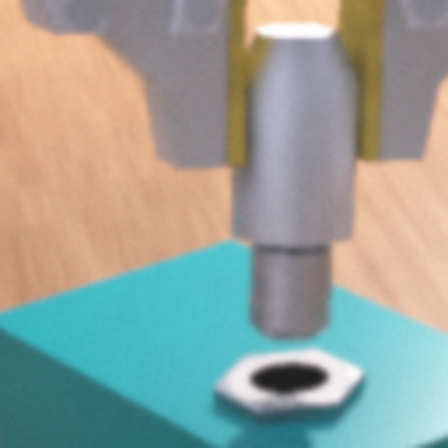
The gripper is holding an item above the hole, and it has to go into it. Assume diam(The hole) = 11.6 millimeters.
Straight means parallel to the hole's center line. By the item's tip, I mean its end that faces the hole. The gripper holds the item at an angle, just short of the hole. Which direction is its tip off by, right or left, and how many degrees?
Left, 4 degrees

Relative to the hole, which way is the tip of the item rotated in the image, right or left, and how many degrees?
Left, 4 degrees

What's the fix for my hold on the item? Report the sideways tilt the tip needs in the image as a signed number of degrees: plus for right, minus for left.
4°

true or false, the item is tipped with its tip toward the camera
true

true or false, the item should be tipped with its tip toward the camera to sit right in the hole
false

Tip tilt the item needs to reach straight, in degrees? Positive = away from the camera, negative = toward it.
+10°
